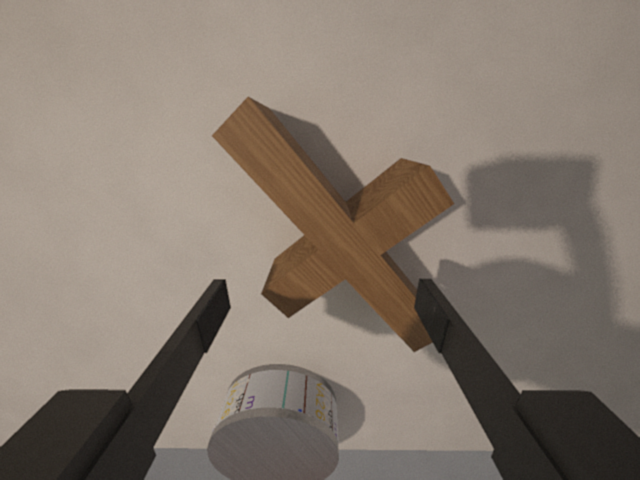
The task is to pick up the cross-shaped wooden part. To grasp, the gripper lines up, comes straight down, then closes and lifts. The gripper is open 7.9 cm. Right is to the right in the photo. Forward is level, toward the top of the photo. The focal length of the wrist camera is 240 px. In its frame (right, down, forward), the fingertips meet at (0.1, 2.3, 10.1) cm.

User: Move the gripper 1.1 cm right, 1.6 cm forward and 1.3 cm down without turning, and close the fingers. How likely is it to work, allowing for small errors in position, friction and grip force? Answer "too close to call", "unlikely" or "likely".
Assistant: likely
